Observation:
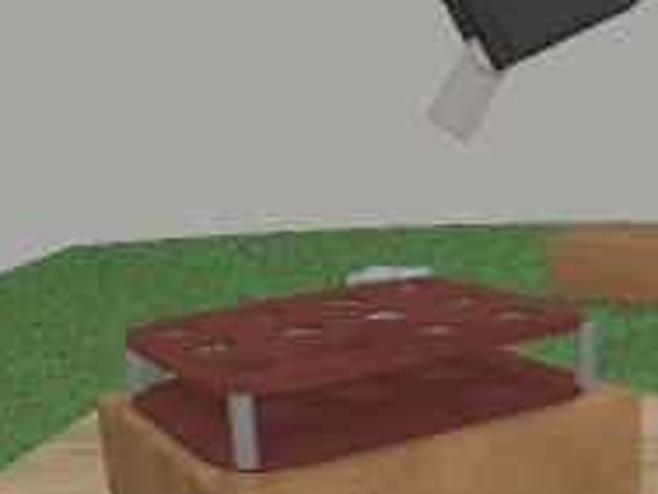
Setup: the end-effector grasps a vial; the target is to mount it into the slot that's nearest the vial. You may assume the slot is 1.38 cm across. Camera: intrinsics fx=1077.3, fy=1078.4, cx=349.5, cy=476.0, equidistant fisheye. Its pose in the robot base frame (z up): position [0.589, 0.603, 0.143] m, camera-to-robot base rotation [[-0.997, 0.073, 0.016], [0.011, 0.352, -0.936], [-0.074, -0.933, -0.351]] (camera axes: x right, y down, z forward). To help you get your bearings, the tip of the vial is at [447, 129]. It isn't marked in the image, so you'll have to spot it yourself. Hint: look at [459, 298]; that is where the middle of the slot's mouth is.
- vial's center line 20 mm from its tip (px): [481, 67]
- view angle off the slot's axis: 79°
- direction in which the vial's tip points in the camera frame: [-0.46, 0.82, 0.35]
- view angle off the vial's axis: 88°
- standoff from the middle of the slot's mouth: 47.7 mm
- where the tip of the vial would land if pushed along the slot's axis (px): [456, 296]
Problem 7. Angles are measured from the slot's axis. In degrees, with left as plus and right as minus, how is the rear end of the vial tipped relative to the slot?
-32°
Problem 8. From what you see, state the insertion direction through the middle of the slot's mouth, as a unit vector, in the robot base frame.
[0.00, 0.00, -1.00]
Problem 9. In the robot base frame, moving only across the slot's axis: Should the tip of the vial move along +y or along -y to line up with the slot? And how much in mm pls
Hard to tell from this view: probably between 0.0 mm and 18.0 mm +y. A closer look or another angle would help.
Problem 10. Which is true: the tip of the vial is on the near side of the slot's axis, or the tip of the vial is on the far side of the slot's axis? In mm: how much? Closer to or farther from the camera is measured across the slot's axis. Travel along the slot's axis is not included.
Can't tell exactly from this view: somewhere between 11.0 mm to the near side and 10.0 mm to the far side. I'd look again from closer, or from another side.
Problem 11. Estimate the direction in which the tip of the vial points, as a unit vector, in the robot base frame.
[0.53, -0.04, -0.85]
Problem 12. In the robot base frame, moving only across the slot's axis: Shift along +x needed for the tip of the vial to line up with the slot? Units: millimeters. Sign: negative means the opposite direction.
-0.7
